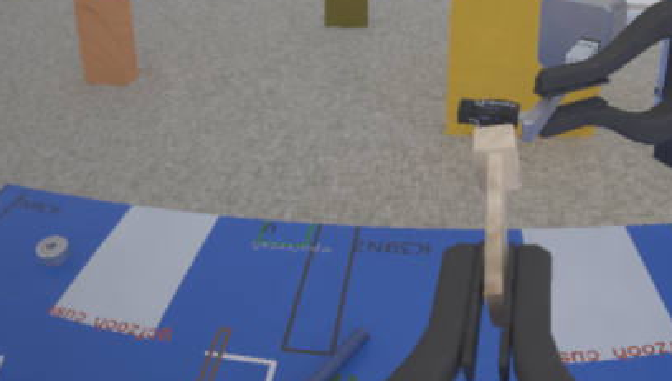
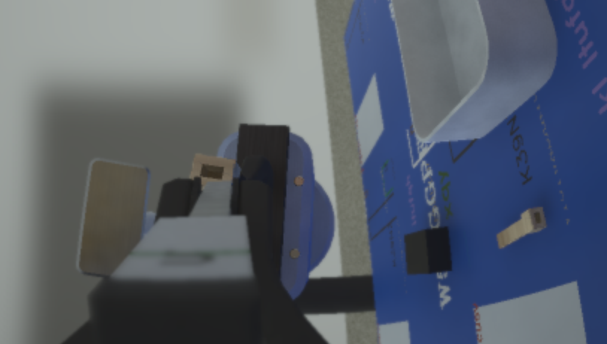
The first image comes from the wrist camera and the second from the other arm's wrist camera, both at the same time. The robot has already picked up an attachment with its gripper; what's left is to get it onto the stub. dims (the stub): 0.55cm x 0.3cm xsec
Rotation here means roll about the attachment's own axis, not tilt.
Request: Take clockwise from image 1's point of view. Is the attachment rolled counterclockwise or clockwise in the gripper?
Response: Counterclockwise

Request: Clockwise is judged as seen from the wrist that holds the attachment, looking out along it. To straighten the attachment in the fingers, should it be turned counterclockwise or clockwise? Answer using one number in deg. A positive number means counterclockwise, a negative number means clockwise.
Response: -5

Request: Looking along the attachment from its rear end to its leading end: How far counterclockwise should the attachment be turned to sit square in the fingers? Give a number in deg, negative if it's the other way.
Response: -5
